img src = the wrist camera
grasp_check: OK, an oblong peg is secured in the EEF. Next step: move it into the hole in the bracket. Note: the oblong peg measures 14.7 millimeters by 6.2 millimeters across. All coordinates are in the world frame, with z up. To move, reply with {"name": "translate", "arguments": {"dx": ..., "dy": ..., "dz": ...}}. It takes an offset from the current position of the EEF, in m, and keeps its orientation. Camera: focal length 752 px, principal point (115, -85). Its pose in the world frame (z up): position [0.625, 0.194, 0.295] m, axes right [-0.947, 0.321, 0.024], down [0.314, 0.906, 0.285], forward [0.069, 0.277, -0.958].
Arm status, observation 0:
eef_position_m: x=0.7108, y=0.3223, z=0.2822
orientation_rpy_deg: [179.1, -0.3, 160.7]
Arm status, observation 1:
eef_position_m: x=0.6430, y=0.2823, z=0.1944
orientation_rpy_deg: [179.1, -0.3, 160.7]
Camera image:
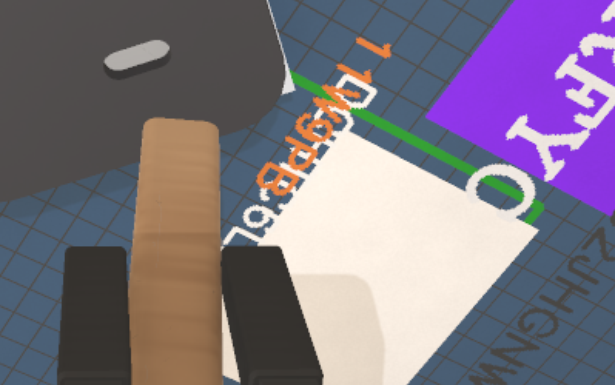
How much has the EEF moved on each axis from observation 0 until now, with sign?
x=-0.0678, y=-0.0400, z=-0.0878

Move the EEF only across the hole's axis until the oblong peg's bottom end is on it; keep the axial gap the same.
{"name": "translate", "arguments": {"dx": 0.0054, "dy": -0.0075, "dz": 0.0000}}
